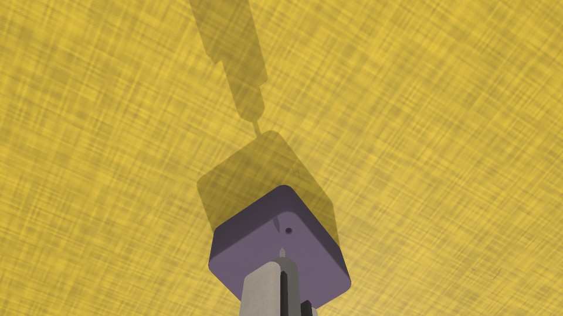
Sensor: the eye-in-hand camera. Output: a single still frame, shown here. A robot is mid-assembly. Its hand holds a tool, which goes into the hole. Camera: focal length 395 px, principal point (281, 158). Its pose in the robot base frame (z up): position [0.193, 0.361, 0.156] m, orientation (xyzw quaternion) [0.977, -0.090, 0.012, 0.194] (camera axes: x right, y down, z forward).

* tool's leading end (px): (282, 247)
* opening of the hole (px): (288, 230)
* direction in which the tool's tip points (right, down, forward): [0.00, -0.30, 0.95]
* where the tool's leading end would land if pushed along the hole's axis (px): (281, 241)
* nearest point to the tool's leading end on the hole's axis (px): (289, 236)

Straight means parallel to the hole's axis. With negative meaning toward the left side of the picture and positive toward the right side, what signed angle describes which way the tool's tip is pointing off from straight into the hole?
+3°

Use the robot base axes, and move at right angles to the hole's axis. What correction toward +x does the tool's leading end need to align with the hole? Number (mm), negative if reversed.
3.6

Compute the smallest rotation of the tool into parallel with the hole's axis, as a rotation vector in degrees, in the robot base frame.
[5, 3, 0]

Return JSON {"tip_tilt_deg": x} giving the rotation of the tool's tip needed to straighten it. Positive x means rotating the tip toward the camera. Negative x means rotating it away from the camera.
{"tip_tilt_deg": 5}

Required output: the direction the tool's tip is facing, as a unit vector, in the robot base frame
[0.04, -0.09, -0.99]

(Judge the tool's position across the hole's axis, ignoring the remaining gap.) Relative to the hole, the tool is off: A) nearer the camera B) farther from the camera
B

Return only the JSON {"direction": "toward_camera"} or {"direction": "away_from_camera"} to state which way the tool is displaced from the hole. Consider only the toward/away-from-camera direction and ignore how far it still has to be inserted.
{"direction": "away_from_camera"}

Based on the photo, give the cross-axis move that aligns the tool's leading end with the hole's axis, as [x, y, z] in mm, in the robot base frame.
[3.6, 4.4, 0.0]

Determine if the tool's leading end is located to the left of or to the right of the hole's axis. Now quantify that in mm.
left, 3.3 mm
